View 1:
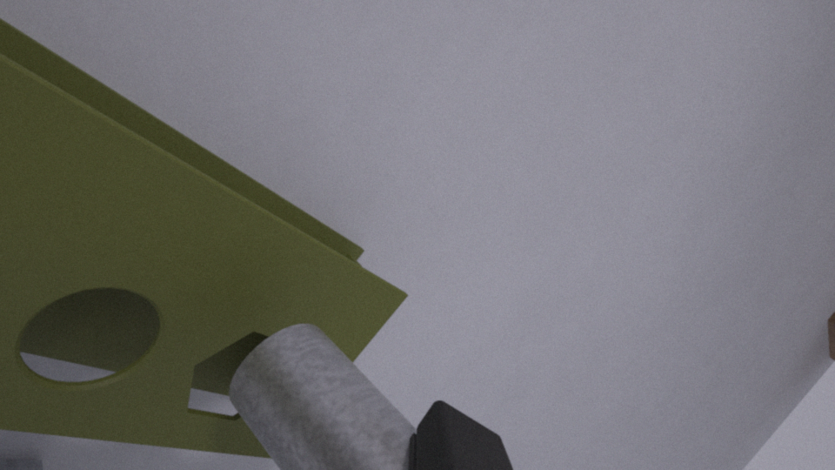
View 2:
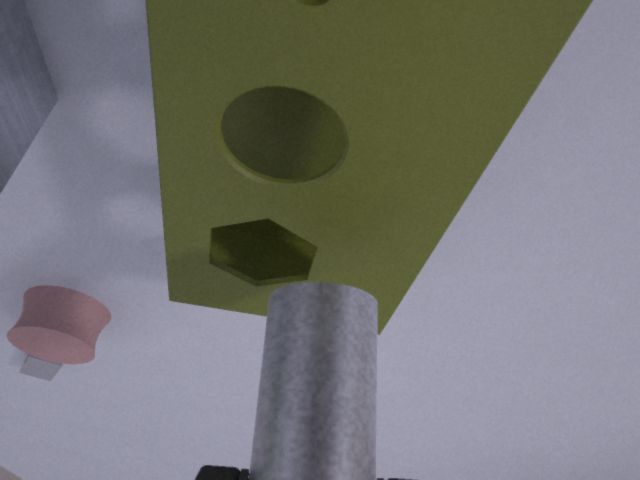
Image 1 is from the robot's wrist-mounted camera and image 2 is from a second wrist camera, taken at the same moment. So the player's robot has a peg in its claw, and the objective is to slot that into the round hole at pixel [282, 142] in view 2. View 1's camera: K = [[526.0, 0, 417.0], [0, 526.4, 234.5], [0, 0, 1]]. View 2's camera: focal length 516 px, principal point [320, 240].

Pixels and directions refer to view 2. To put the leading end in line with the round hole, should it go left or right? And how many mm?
Left, 11.5 mm
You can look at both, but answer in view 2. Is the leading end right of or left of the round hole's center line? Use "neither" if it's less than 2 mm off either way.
Right
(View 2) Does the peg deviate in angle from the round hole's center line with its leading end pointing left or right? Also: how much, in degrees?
Left, 2 degrees
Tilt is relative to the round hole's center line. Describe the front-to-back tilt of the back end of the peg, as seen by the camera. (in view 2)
Leaning away from the camera
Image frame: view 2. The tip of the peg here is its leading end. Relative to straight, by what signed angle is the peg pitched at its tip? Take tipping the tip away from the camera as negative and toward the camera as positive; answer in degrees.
+10°
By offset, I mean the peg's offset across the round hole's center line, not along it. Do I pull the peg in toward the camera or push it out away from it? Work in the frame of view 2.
Pull it in toward the camera, 28.1 mm.
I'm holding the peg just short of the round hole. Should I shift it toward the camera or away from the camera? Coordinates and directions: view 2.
I should shift it toward the camera.
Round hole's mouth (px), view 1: [95, 340]
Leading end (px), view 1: [279, 367]
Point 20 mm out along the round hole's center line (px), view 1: [116, 418]
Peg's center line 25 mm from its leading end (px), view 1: [356, 457]
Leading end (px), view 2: [323, 302]
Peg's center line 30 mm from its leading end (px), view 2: [313, 462]
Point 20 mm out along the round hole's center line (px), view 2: [266, 229]
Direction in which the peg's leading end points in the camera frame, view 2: [0.06, -0.89, 0.45]
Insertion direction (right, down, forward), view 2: [0.08, -0.79, 0.61]
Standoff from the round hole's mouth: 15.2 mm
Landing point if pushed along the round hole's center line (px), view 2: [328, 243]
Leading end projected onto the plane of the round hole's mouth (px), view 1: [252, 322]
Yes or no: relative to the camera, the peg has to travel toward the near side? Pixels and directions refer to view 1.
Yes
